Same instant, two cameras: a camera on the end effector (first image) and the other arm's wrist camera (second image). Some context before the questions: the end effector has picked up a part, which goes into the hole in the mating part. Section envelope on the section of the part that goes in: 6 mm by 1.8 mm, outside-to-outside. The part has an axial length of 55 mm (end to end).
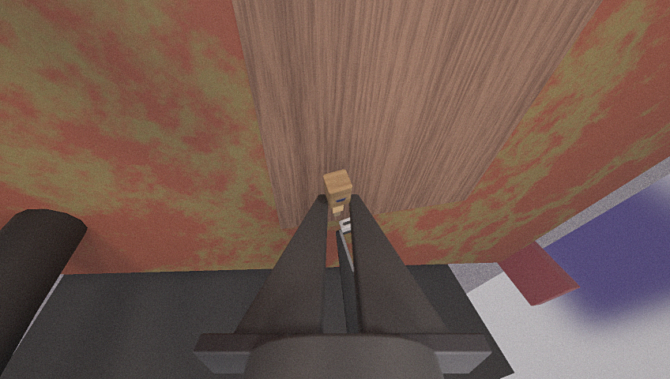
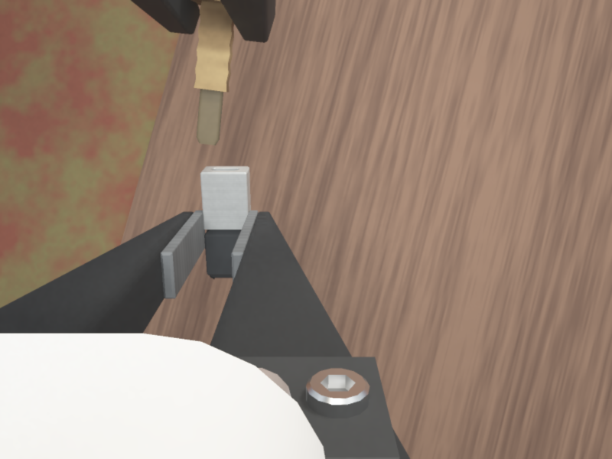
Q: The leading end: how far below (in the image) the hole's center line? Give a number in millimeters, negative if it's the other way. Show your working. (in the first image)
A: Leading end at (336, 215), hole at (346, 222)
Gap along the axis ≈ 5.0 mm
Pushed straight in, it lands at (337, 216)
Its miss has a component of 6.4 px up in the image
Scale that way ≈ 1.21 px/mm
Offset = 6.4 / 1.21 = 5.3 mm
Final answer: -5.3
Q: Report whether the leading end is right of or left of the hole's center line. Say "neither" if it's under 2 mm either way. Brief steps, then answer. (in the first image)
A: Leading end at (336, 215), hole at (346, 222)
Gap along the axis ≈ 5.0 mm
Pushed straight in, it lands at (337, 216)
Its miss has a component of 9.2 px left
Scale that way ≈ 1.23 px/mm
Offset = 9.2 / 1.23 = 7.5 mm
Final answer: Left
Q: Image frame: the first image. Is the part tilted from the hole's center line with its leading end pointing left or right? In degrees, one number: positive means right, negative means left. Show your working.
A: Leading end at (336, 215)
50 mm back along its center line: (337, 185)
If it were straight, that would be at (329, 195)
The difference has a component of 8.1 px right
At about 1.68 px/mm, that's 8.1 / 1.68 = 4.8 mm
Its rear end leans asin(4.8 / 50) = 6° that way, so its leading end points left
Final answer: -6
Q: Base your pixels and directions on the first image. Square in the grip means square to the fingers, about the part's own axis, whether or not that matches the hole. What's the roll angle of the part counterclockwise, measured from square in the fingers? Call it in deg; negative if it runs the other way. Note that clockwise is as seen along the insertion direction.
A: 18
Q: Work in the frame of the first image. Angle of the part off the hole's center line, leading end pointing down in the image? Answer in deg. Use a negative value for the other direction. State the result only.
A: 7
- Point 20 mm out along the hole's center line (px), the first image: (345, 217)
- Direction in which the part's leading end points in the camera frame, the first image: [0.00, 0.46, 0.89]
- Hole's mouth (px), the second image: (225, 169)
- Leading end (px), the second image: (207, 144)
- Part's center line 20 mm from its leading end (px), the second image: (213, 65)
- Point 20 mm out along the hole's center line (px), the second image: (221, 87)
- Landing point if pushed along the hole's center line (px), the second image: (208, 162)
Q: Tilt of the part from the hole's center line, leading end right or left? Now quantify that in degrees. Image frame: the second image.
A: 8° left
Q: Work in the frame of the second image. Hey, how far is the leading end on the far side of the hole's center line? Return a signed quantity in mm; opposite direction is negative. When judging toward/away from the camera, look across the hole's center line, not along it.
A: 8.1
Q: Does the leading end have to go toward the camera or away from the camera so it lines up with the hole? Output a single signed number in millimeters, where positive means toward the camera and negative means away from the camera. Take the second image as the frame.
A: 8.1
